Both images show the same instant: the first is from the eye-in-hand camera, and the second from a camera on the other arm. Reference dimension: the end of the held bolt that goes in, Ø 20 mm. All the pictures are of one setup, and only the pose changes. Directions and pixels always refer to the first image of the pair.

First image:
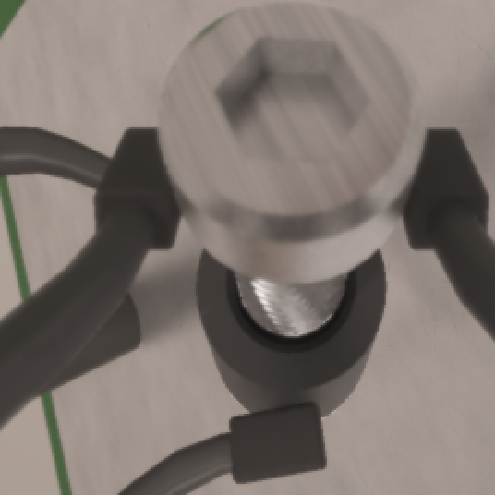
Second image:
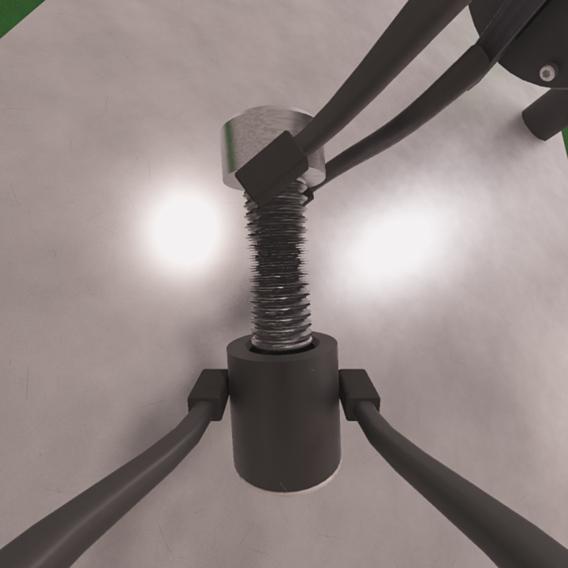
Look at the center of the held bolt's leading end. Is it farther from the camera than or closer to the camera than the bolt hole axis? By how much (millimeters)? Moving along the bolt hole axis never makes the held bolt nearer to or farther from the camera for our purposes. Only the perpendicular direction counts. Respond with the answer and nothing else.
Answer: 0.0 mm
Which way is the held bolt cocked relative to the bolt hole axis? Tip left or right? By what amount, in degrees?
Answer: 0°
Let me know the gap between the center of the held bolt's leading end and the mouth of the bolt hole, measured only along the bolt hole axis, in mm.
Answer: 0.2 mm

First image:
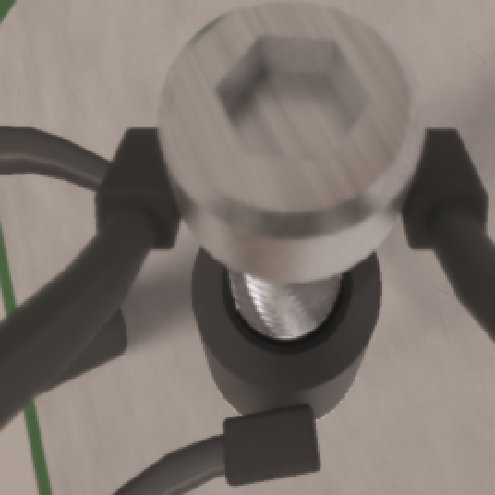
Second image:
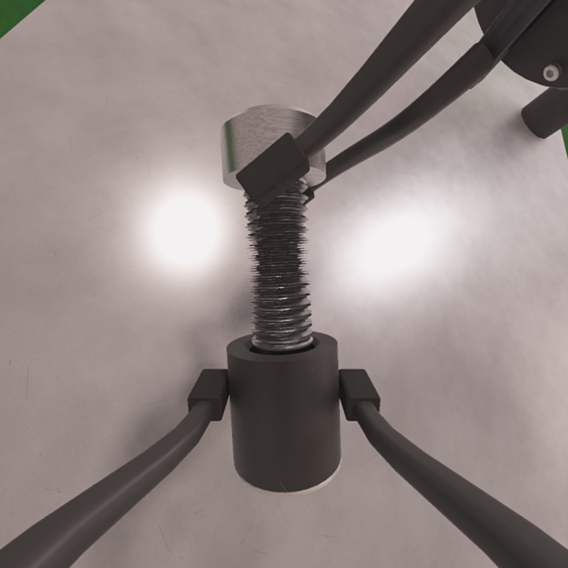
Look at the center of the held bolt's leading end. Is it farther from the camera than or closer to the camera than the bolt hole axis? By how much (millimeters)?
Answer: closer, 0.2 mm
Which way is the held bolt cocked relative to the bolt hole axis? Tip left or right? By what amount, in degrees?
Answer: 0°
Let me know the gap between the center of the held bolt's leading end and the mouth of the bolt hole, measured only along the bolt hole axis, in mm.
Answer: 0.2 mm

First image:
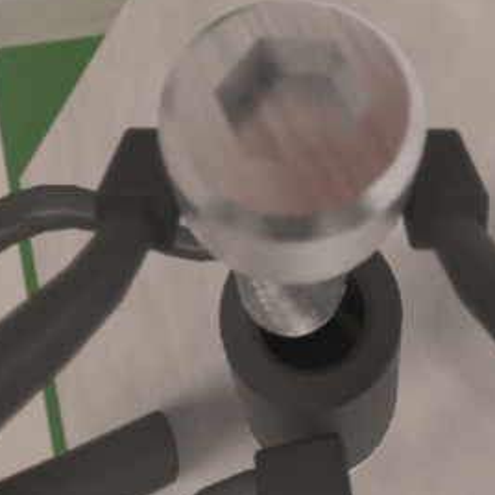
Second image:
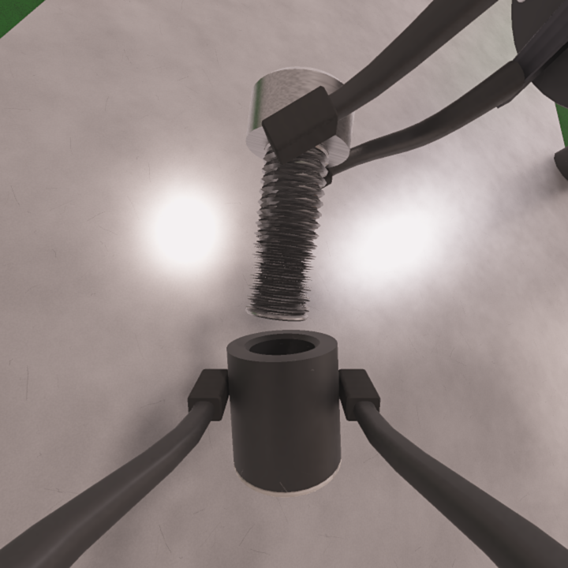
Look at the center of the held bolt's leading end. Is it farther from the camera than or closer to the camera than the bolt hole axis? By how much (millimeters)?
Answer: farther, 1.2 mm
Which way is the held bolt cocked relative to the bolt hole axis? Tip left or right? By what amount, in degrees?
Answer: left, 3°
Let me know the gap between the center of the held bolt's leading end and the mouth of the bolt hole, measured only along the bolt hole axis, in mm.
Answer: 9.5 mm

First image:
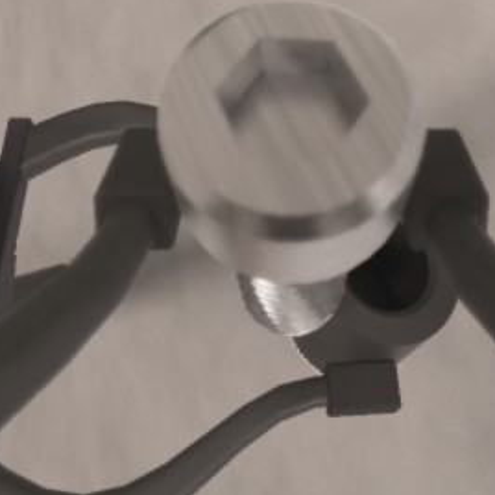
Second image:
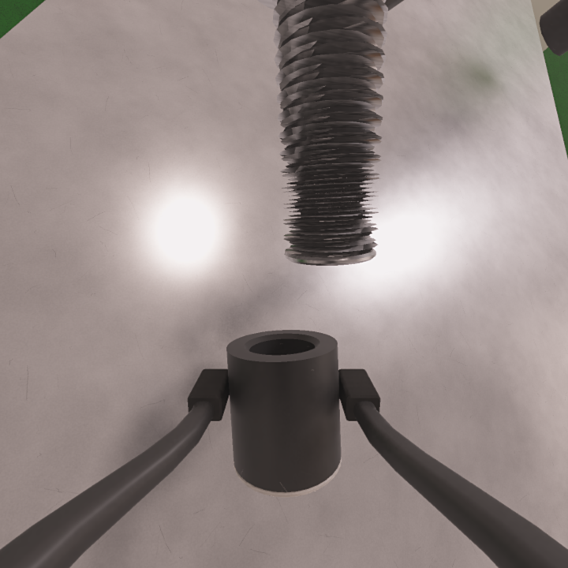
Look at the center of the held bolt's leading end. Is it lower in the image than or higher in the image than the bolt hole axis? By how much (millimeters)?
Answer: lower, 13.7 mm
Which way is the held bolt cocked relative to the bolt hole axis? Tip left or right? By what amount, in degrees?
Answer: right, 11°
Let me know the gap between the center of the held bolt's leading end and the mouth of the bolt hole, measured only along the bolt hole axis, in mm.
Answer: 26.6 mm
